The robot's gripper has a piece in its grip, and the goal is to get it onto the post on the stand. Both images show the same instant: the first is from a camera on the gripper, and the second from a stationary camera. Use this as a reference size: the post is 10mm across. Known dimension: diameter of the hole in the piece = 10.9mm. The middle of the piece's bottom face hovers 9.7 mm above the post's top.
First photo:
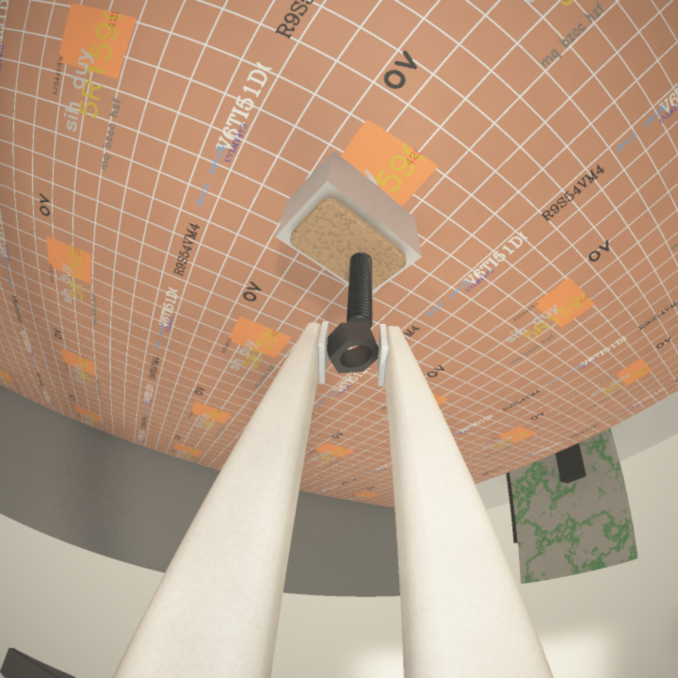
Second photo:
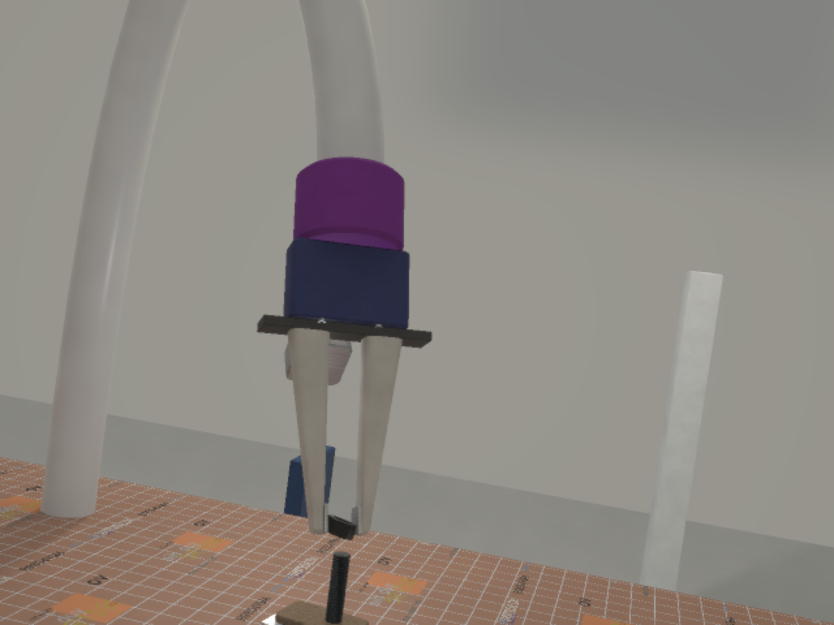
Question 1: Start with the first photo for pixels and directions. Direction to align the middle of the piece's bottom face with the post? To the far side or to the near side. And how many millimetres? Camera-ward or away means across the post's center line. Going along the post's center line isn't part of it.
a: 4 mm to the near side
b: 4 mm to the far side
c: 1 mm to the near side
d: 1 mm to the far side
b
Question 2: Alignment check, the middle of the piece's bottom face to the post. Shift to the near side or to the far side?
Far side
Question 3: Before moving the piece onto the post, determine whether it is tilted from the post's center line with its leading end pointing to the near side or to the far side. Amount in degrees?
5° to the far side
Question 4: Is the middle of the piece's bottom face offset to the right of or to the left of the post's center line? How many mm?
3 mm left
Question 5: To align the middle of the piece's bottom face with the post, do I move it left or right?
Right
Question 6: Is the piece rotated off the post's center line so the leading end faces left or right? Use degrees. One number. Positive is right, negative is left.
-17
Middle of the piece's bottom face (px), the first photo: (349, 338)
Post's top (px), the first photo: (359, 325)
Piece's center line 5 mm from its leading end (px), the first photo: (353, 349)
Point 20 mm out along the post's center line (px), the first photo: (357, 370)
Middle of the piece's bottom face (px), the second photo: (336, 534)
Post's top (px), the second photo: (341, 554)
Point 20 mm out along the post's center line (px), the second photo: (346, 518)
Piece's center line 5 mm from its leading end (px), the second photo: (340, 526)
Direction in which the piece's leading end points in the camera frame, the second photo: [-0.37, 0.92, -0.11]
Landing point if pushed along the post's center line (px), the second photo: (334, 551)
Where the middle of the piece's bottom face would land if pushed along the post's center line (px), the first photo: (350, 317)
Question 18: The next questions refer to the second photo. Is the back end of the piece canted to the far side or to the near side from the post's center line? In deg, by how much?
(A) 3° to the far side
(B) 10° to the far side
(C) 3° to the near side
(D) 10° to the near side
B
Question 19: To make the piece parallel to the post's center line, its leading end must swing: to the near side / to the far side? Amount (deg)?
10° to the far side
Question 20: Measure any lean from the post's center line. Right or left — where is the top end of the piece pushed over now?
It is pushed over to the right.
